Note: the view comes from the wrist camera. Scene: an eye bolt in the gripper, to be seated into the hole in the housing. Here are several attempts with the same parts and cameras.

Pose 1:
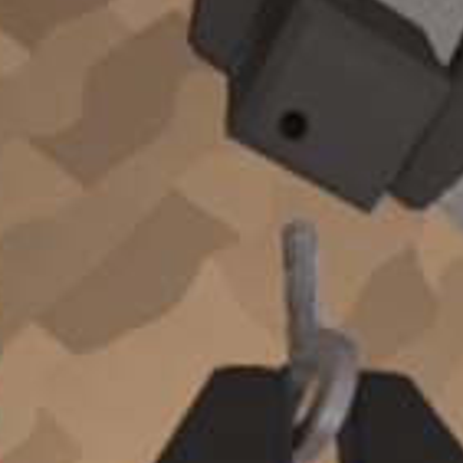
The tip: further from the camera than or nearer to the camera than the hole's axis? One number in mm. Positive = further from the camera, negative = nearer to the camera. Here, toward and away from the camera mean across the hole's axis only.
3

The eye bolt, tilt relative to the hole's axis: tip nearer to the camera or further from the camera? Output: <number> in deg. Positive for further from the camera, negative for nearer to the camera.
-10

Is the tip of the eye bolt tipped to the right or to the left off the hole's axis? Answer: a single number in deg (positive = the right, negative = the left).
2

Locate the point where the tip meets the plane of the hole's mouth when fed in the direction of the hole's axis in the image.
[288, 149]

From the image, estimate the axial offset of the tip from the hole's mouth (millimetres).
29 mm

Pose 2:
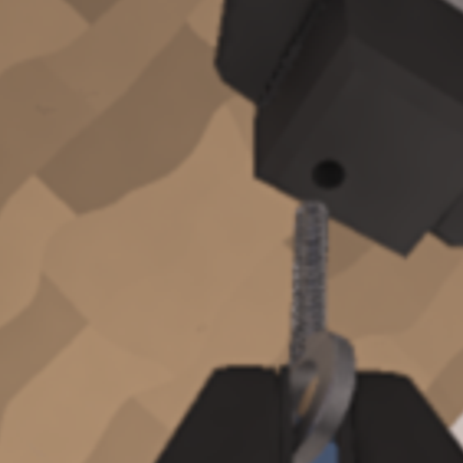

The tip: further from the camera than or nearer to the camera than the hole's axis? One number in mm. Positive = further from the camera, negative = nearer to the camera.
-2

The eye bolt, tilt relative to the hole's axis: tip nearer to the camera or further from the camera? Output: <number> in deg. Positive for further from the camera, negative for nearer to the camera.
-4

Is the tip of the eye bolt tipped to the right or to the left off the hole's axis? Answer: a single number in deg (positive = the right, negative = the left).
3

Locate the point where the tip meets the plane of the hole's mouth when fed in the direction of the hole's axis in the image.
[309, 164]

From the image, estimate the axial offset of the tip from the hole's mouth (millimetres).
10 mm

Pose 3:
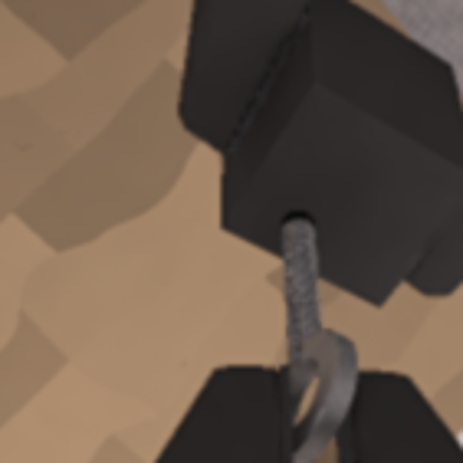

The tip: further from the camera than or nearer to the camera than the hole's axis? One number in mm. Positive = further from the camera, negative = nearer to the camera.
0

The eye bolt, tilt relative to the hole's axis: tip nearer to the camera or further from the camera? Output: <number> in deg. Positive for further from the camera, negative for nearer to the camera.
0

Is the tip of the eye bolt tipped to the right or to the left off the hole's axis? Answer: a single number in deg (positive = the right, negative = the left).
0

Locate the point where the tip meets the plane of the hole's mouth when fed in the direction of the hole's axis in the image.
[297, 225]

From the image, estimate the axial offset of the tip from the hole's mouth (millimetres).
2 mm

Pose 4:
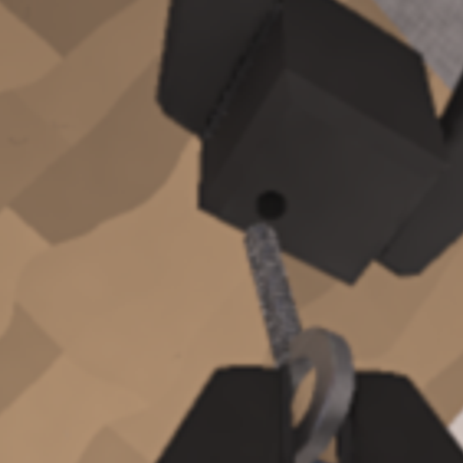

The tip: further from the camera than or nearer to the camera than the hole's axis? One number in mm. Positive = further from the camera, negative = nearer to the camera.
-1

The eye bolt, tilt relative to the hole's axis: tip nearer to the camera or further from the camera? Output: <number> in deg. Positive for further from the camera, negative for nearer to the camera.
1

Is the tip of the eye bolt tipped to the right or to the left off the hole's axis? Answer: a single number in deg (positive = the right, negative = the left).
-8

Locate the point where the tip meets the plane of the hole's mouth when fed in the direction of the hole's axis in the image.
[258, 196]

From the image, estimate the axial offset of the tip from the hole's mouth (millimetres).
9 mm

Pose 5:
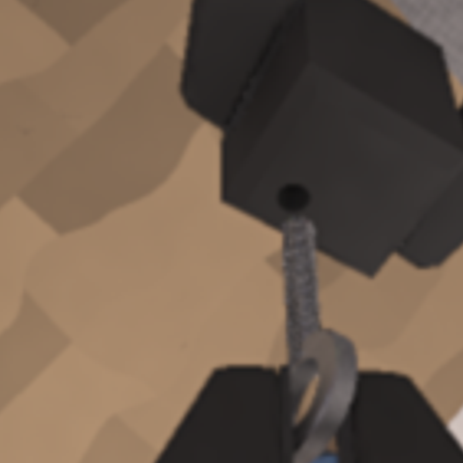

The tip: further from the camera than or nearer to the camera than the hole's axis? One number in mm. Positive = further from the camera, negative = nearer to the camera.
-2

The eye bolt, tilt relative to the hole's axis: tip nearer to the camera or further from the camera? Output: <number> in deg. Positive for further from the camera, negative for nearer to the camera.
0

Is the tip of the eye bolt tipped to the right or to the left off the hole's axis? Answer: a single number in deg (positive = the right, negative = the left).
0

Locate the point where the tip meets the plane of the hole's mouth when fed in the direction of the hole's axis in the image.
[295, 183]

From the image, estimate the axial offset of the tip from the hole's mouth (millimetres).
10 mm

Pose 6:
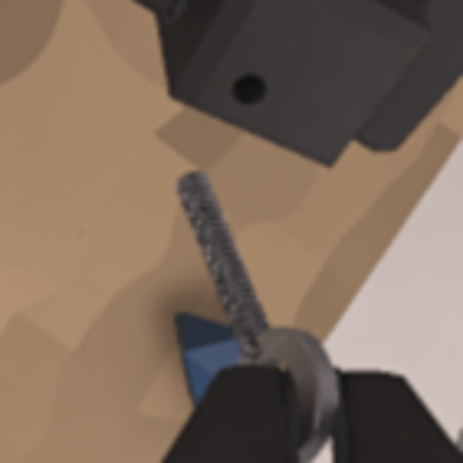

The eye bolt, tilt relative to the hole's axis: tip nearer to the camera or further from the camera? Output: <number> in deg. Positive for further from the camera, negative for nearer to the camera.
-12

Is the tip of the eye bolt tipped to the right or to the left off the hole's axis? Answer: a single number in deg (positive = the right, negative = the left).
-9

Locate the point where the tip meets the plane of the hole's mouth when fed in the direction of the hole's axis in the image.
[177, 103]

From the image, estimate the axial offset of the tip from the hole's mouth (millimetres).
15 mm

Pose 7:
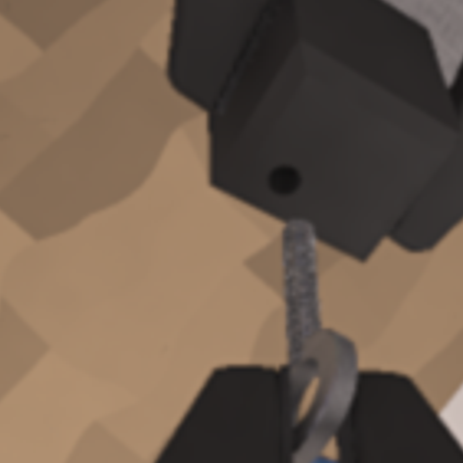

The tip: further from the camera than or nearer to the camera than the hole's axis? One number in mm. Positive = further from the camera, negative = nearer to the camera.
1

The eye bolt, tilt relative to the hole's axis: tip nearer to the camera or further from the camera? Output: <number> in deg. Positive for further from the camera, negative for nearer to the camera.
0

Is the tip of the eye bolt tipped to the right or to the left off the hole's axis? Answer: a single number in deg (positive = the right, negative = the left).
2

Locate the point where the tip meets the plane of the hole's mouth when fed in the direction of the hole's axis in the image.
[293, 187]

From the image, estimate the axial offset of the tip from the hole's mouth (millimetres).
10 mm

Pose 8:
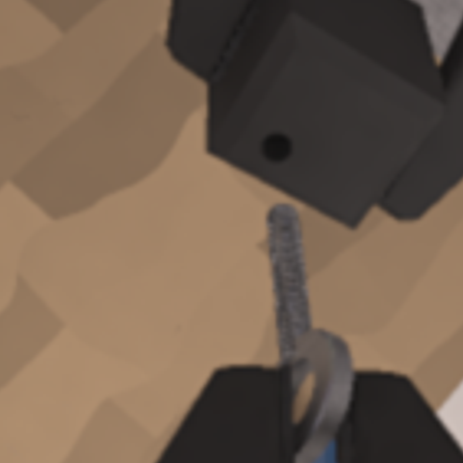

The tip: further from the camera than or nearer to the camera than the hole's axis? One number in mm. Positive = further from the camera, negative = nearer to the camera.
-2

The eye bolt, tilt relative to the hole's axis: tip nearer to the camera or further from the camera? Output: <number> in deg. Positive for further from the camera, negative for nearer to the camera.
-5

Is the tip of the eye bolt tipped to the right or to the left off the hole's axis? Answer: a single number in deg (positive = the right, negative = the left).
-2

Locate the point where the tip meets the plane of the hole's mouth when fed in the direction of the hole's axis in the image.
[278, 131]

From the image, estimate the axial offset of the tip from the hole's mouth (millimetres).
19 mm
